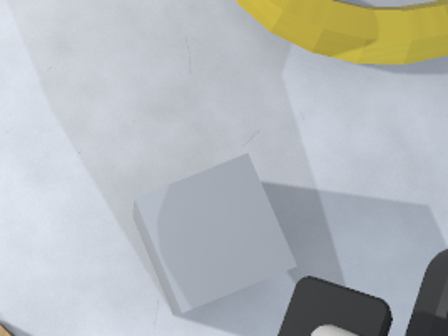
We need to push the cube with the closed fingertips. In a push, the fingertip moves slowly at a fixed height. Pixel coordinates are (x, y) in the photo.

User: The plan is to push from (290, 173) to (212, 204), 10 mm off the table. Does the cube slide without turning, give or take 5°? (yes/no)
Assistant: no
